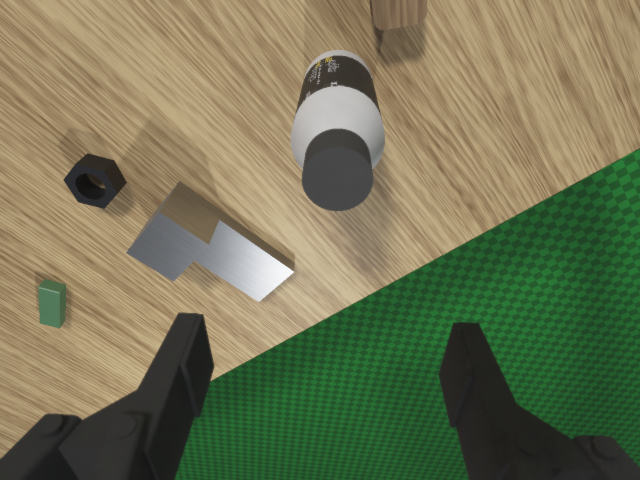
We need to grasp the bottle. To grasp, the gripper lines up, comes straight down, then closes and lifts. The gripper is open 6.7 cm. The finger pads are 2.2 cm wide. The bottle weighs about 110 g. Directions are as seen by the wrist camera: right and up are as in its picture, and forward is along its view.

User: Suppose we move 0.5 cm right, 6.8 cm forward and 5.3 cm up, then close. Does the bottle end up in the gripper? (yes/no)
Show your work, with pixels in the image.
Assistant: Open fingertips: (261, 186) and (412, 190)
Their height above the table: 10.8 cm
Way in: clear.
The fingers overlap it by 1.8 cm from their tips.
Width at the pads: 2.7 cm
Once gripped, the pads press on it about 15° from head-on.
Weight: about 110 g
Center of mass: (337, 117), 0.9 cm horizontally from the middle of where it's gripped
The pads can hold that.
Answer: yes
